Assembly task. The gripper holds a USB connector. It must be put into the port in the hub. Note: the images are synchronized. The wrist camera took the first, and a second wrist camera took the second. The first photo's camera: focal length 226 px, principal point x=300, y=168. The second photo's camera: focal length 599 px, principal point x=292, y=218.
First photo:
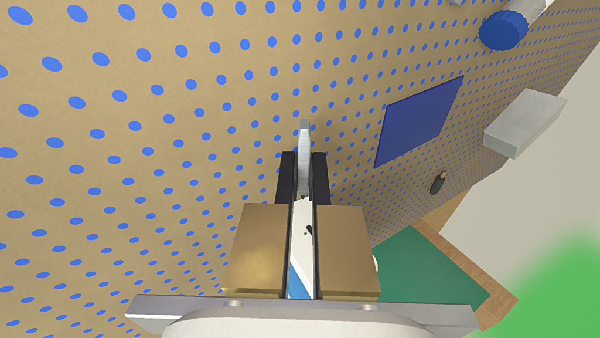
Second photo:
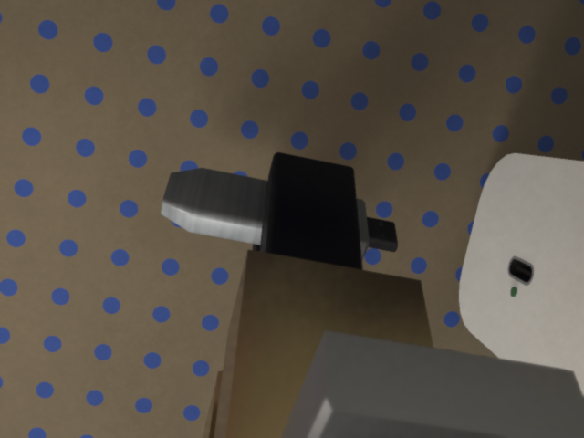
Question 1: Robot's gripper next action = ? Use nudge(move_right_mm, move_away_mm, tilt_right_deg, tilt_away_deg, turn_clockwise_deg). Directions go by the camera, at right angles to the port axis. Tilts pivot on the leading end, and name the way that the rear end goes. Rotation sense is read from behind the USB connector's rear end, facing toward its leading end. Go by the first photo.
nudge(6.5, -10.0, 0, 0, -32)
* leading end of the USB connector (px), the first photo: x=302, y=194
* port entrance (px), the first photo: x=311, y=230
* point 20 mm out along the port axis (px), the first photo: x=312, y=210
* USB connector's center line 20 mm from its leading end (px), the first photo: x=303, y=169
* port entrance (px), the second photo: x=520, y=270
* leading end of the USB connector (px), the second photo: x=394, y=237
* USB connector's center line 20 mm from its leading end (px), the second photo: x=302, y=219
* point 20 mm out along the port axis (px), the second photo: x=424, y=252
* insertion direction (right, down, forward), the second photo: [0.98, 0.18, 0.12]
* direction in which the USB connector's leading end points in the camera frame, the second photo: [0.97, 0.19, 0.13]
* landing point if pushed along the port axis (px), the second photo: x=494, y=255
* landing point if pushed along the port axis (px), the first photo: x=302, y=217
